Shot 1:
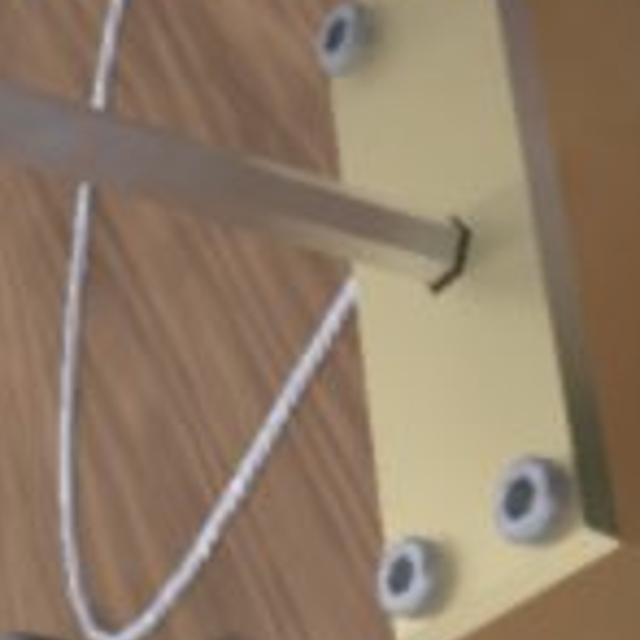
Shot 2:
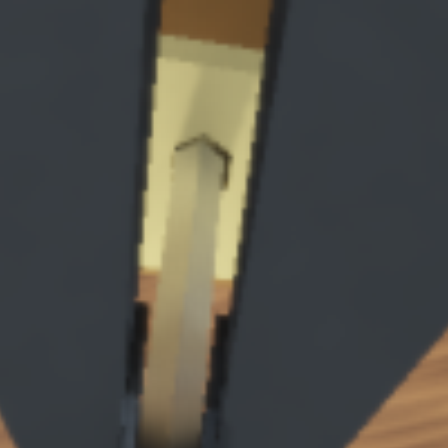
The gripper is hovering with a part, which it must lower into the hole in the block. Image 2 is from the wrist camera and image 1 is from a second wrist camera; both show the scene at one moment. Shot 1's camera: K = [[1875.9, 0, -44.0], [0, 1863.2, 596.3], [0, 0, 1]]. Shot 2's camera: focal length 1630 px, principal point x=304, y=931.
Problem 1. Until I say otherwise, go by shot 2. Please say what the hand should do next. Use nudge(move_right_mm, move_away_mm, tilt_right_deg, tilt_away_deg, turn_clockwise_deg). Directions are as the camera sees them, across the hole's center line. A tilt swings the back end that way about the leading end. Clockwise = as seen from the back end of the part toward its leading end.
nudge(0.3, 0.0, 0, 0, 0)

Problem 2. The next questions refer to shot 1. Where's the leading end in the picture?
x=442, y=251

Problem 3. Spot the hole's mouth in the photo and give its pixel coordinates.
x=444, y=254

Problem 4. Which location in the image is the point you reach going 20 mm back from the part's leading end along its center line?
x=235, y=188

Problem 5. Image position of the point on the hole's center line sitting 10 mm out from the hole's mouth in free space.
x=343, y=224

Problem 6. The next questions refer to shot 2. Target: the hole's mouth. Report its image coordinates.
x=201, y=167

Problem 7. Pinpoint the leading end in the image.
x=198, y=167

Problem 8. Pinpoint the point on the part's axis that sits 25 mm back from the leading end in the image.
x=186, y=280

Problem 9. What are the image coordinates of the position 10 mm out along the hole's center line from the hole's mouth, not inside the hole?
x=197, y=210

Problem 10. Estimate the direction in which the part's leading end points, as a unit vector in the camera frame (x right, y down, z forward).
[0.00, -0.75, 0.67]

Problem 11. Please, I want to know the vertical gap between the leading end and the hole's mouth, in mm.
0

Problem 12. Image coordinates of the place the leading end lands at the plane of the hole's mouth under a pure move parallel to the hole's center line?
x=198, y=167

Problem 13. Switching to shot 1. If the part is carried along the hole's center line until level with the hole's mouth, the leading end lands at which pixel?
x=443, y=251

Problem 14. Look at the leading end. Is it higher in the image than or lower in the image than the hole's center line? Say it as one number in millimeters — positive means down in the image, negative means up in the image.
0
